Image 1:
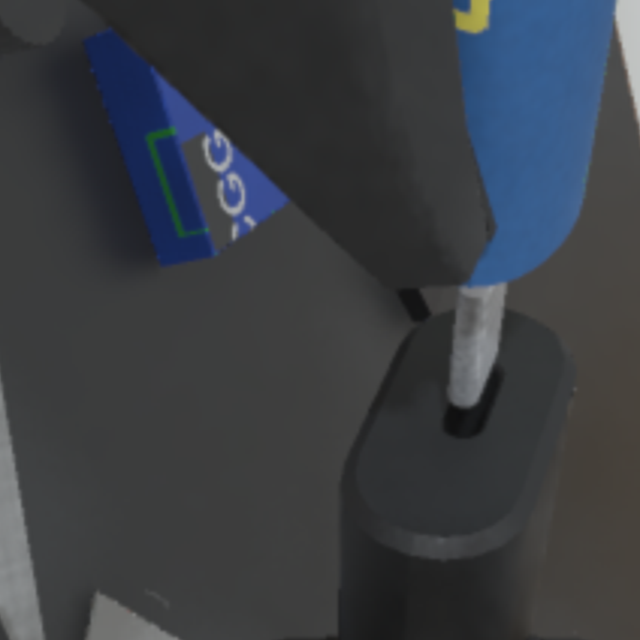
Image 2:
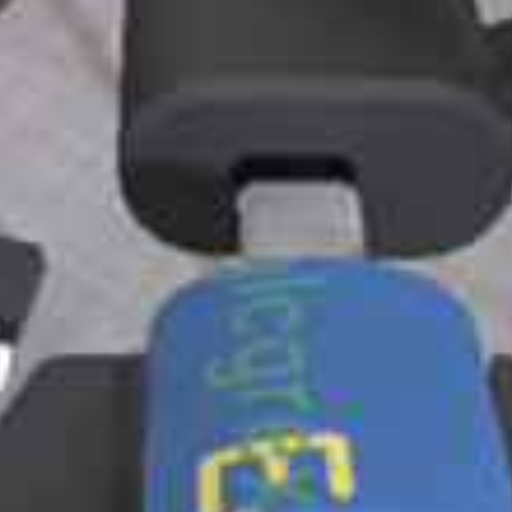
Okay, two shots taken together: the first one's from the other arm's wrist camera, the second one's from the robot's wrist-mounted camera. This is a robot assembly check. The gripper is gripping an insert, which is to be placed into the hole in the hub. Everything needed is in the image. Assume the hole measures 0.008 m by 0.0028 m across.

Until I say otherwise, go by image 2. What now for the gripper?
It's lined up and straight, so push it straight in.
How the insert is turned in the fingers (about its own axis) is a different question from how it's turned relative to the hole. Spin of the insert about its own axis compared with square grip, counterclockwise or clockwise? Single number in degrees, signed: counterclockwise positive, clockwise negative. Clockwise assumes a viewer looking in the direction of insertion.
0
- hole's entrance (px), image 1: (471, 396)
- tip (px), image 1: (473, 374)
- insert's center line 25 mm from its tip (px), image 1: (508, 62)
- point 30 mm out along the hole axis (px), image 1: (510, 20)
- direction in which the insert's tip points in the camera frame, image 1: [-0.01, 0.70, 0.72]
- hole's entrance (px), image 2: (292, 177)
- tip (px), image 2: (298, 197)
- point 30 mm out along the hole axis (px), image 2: (321, 473)
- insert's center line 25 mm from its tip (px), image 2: (322, 439)
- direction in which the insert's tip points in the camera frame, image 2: [0.01, -0.43, 0.90]
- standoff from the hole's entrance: 2.5 mm
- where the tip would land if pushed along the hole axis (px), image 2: (296, 177)
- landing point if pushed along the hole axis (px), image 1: (470, 399)
